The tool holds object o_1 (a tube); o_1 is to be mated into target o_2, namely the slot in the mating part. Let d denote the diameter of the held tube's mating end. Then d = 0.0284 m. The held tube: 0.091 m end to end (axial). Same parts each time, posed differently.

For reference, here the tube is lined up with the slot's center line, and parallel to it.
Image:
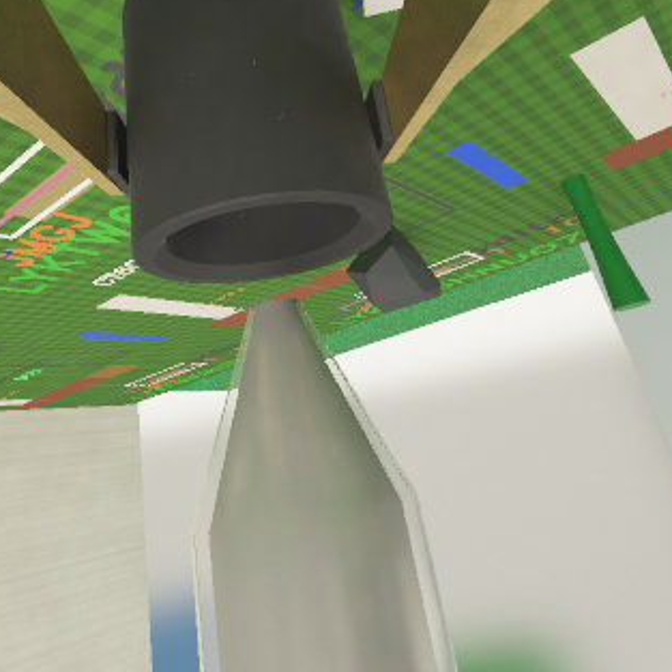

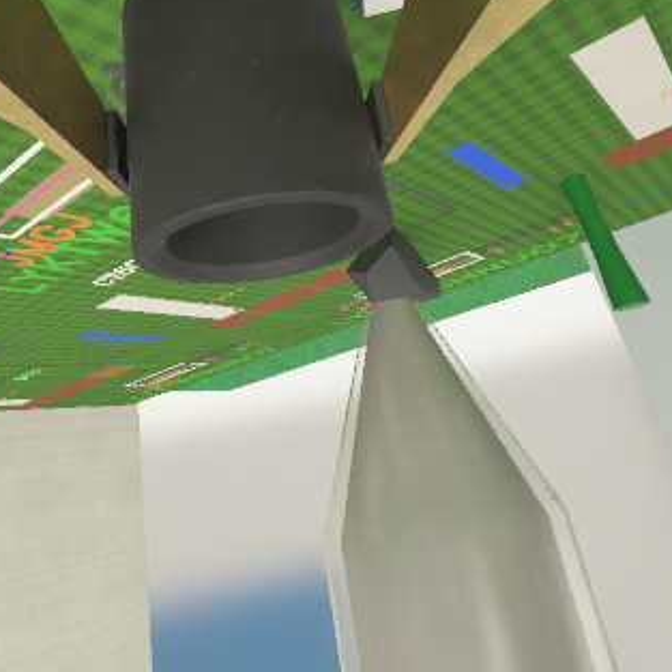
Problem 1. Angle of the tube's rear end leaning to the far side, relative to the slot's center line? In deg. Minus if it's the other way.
-1
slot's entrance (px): (266, 246)

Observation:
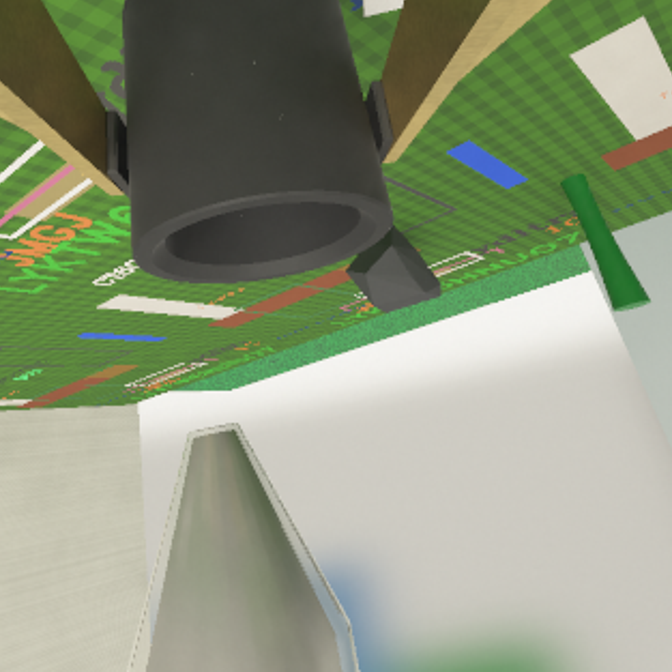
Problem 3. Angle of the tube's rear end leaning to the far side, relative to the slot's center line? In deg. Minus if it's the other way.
1
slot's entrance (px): (266, 246)

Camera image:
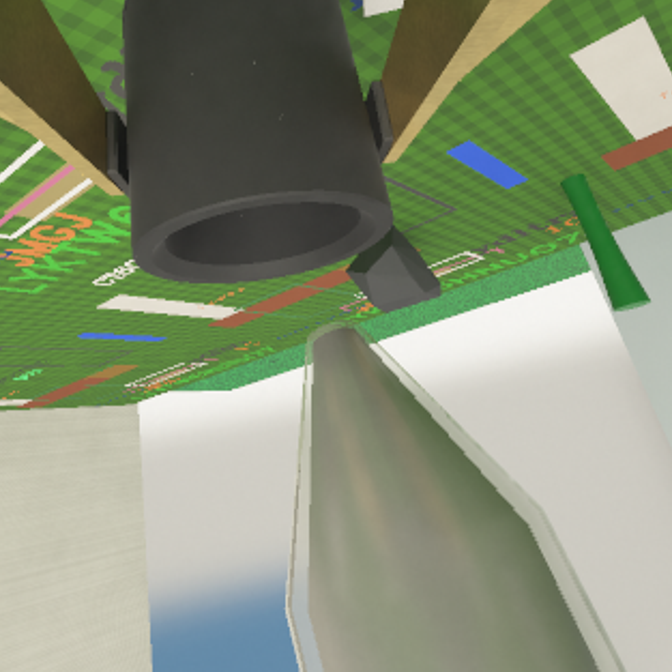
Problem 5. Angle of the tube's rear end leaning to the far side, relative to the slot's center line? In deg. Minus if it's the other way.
-13
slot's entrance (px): (266, 246)

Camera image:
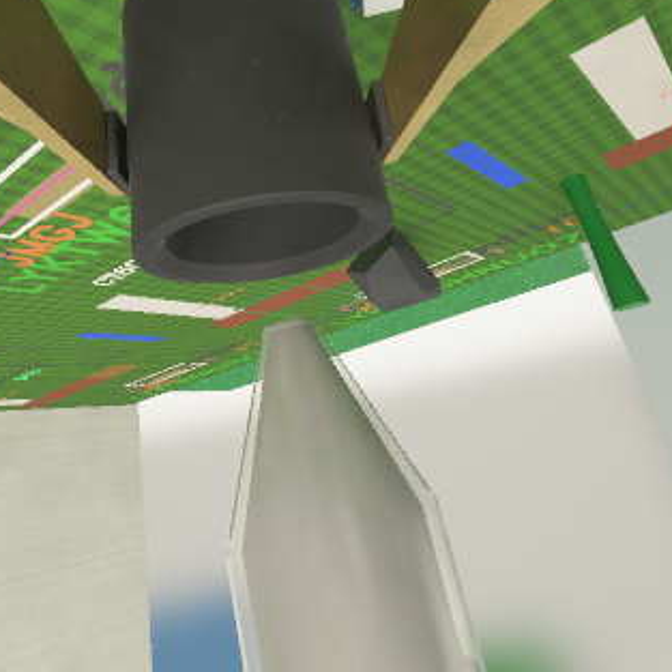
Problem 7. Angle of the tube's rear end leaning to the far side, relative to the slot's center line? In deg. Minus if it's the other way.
6
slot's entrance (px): (266, 246)

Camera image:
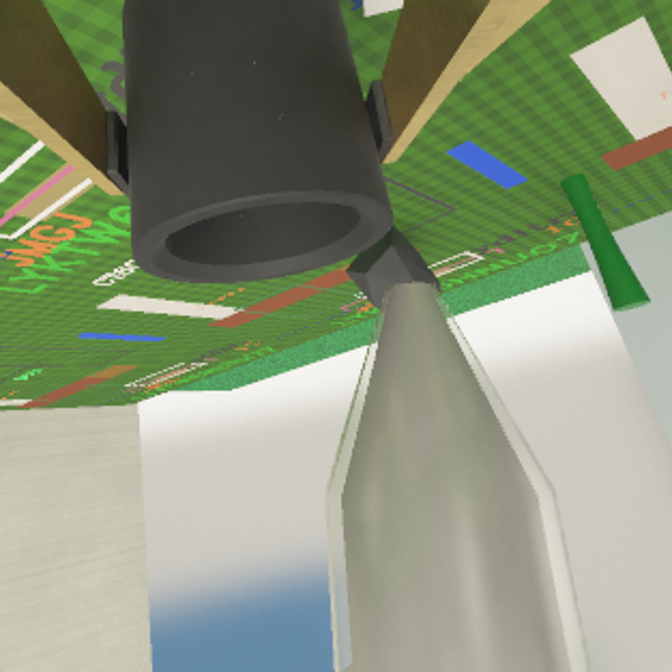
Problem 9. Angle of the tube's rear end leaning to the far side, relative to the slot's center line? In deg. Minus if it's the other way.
1
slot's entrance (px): (266, 246)

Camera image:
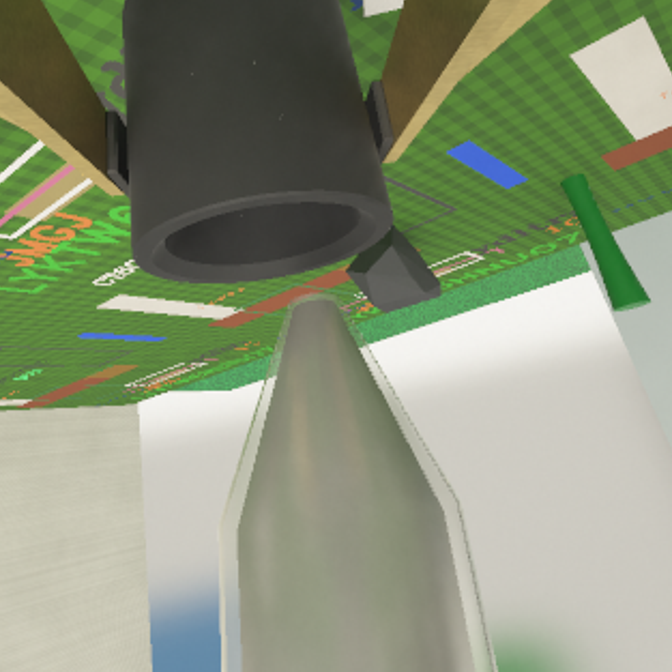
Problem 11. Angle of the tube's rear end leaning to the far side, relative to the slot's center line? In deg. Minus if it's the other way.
-6
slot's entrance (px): (266, 246)

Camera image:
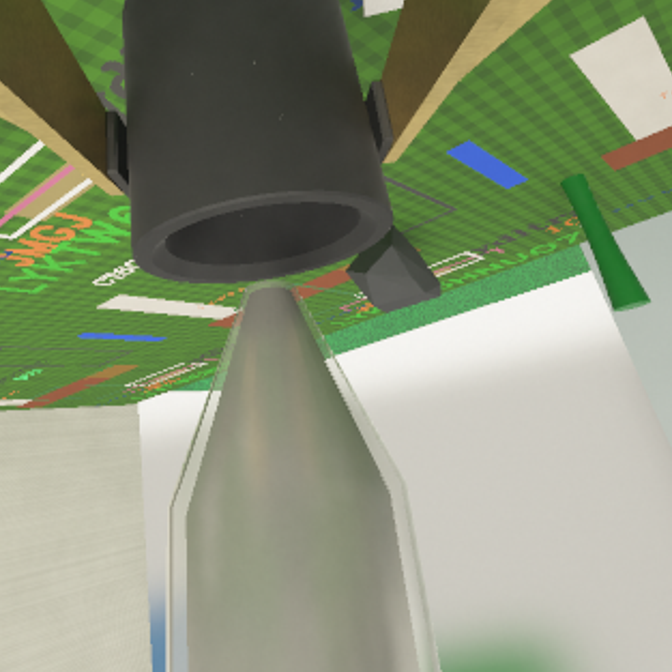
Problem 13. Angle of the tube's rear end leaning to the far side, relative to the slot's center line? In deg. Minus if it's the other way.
-5
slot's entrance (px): (266, 246)
